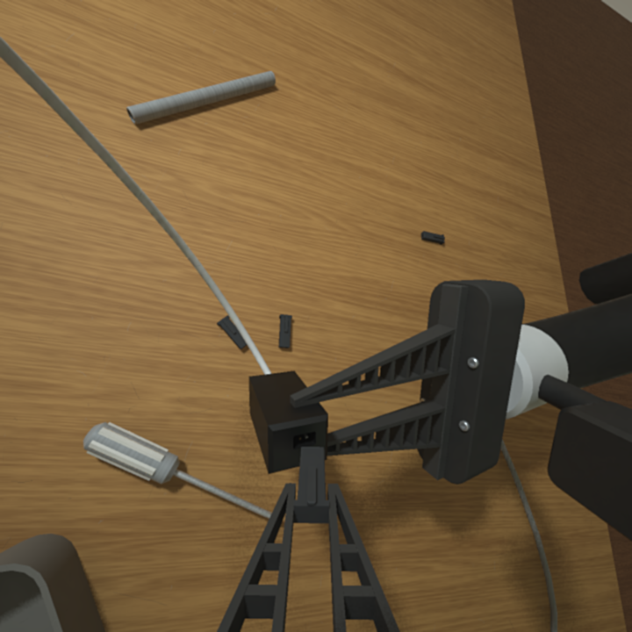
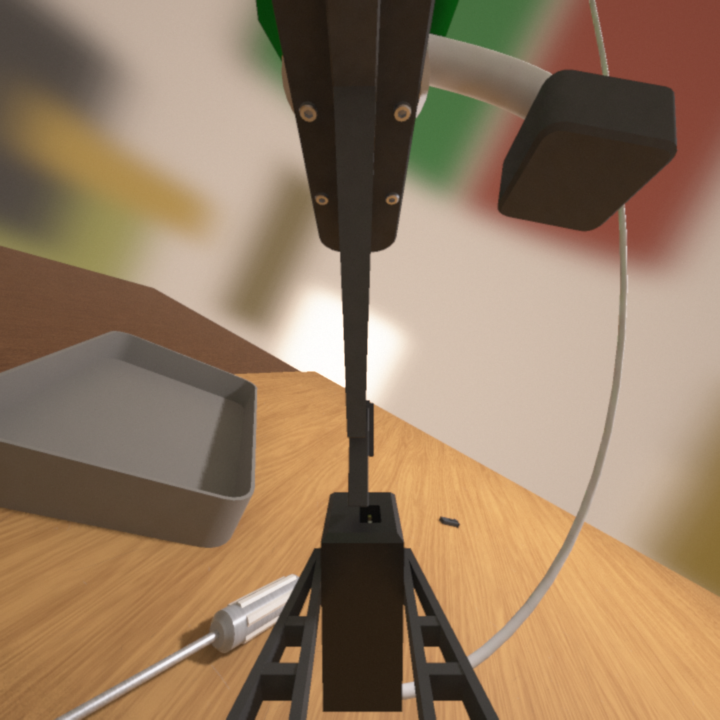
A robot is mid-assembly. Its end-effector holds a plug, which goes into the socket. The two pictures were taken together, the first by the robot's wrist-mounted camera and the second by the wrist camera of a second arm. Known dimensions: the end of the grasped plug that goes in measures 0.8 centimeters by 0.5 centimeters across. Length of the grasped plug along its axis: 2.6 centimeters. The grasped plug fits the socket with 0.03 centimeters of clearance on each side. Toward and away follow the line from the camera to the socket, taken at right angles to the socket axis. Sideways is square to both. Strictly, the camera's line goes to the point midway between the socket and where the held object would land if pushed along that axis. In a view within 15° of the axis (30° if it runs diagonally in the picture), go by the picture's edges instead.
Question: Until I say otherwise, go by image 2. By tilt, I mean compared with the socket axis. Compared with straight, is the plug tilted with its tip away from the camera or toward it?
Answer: It's tilted with its tip toward the camera.
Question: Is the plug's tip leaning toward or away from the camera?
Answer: It's leaning toward the camera.
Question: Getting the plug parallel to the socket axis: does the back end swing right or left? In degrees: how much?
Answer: 0°
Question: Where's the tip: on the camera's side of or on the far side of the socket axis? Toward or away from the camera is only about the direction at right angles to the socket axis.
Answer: camera's side
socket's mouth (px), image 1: [304, 440]
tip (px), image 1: [312, 452]
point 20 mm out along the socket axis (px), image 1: [326, 479]
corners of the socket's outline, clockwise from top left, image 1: [293, 435], [316, 431], [315, 444], [293, 449]
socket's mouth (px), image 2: [369, 513]
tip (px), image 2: [358, 504]
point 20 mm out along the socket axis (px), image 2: [370, 437]
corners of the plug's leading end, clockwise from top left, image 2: [348, 502], [367, 502], [368, 507], [347, 506]
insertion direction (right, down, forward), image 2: [0.00, 1.00, 0.10]
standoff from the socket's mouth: 3.4 mm
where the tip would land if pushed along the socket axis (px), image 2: [358, 517]
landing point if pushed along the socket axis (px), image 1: [309, 446]
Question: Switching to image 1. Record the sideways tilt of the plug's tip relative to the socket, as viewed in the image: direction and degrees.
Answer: Right, 19°
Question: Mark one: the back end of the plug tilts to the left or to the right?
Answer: left
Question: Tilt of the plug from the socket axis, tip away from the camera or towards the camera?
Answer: away
